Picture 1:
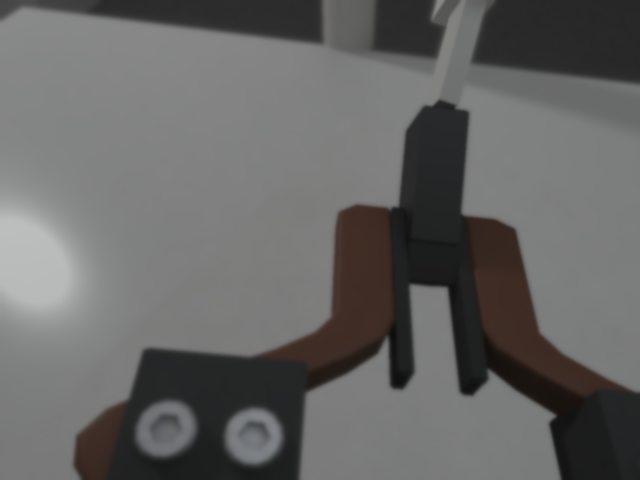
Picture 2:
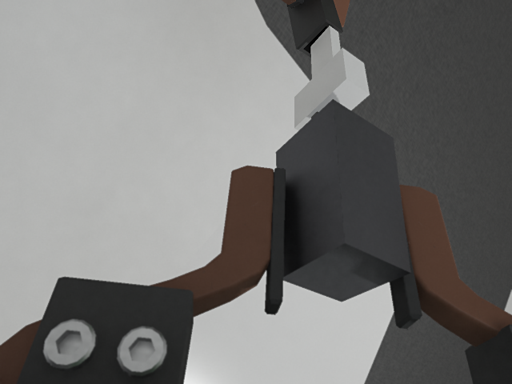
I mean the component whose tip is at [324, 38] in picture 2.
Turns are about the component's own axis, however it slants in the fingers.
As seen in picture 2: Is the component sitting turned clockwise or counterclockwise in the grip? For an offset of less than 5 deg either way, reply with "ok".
clockwise
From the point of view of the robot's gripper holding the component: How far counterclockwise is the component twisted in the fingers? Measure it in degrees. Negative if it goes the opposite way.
-27
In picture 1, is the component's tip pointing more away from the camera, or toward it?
toward
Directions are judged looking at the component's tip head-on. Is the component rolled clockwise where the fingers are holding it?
no
